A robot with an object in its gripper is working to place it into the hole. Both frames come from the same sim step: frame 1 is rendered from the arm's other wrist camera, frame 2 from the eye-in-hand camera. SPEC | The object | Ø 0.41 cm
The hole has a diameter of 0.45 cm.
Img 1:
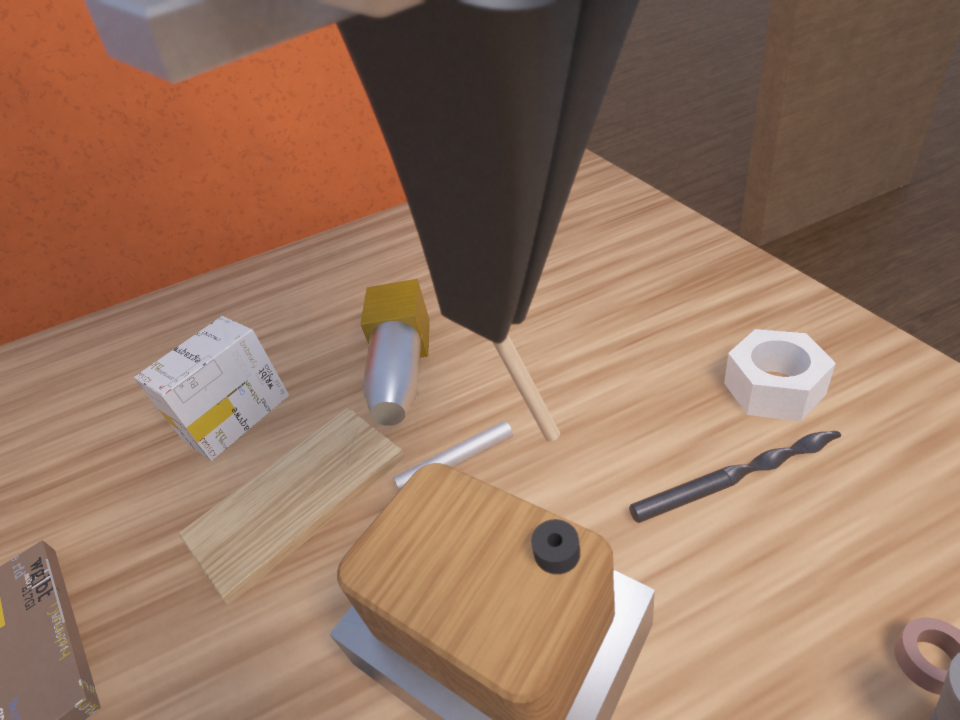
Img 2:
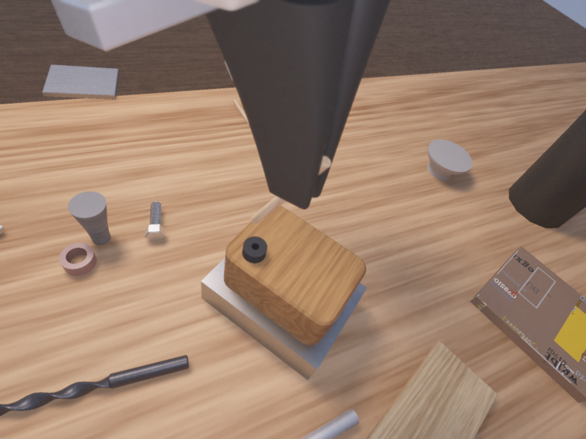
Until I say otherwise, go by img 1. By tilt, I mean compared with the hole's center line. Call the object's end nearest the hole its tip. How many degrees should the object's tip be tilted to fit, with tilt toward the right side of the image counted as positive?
-16.9°
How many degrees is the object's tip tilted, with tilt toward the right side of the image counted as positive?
16.9°
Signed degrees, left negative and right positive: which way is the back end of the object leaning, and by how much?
-16.9°
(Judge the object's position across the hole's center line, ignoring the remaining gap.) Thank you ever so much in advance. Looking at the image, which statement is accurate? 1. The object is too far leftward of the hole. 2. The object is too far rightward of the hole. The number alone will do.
2
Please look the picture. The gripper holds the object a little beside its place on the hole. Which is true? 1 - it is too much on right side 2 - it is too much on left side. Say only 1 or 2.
1
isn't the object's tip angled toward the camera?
yes
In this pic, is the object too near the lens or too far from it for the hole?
Too far
